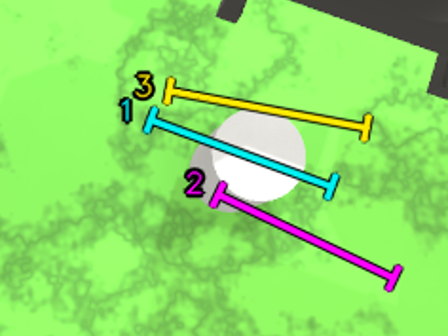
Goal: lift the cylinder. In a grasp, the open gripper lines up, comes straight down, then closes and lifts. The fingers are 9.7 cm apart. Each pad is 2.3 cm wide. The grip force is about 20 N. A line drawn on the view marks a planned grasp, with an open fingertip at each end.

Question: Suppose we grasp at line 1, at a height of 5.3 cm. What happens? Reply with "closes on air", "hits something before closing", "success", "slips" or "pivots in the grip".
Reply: success
